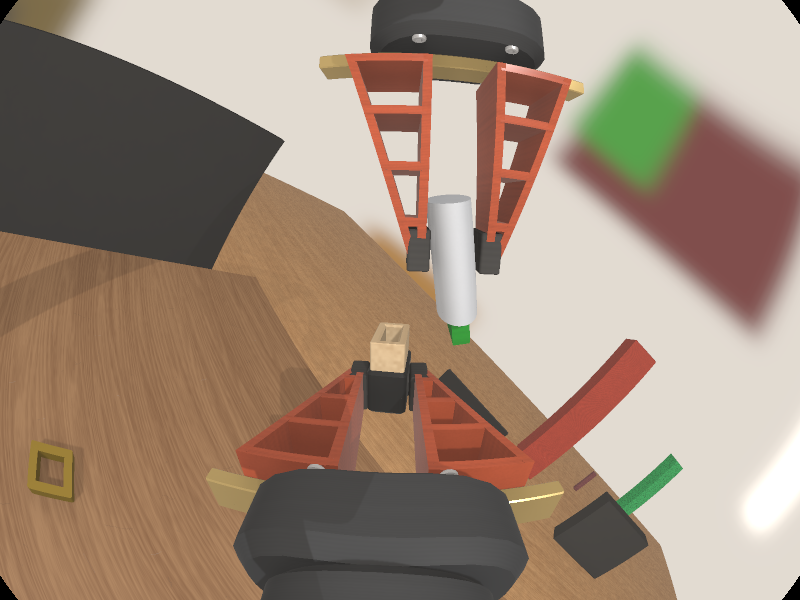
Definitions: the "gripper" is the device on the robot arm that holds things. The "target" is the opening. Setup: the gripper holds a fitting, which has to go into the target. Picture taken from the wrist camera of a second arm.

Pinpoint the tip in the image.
(457, 333)
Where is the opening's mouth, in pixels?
(391, 332)
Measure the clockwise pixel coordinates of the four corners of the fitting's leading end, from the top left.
(447, 324), (461, 322), (469, 343), (453, 345)
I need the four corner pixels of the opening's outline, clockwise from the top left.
(386, 324), (401, 325), (397, 341), (379, 339)
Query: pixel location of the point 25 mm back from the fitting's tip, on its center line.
(454, 284)
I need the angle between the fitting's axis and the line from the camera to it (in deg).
58
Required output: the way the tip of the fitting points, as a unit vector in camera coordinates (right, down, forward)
[0.14, 0.90, 0.42]
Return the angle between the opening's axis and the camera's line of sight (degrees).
69
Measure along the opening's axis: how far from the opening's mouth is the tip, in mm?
3 mm
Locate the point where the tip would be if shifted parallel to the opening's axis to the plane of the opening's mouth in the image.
(457, 338)
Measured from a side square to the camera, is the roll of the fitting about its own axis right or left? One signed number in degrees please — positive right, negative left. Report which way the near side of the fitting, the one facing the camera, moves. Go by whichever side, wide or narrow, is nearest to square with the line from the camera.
8
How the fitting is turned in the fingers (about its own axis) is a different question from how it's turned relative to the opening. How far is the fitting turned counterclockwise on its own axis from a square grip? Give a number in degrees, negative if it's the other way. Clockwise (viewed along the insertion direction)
1
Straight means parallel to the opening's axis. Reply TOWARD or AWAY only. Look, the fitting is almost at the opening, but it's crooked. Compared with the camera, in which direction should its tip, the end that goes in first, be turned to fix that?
TOWARD
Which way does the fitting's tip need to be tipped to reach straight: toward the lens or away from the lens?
Toward the lens, by 11°.
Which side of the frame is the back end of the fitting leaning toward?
Left
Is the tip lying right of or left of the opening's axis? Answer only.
Right
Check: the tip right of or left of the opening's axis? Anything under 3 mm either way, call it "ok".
Right
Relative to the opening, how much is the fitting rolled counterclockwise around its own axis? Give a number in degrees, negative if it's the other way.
5
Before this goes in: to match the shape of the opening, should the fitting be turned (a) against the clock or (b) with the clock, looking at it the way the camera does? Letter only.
b
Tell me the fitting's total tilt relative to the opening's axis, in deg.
14
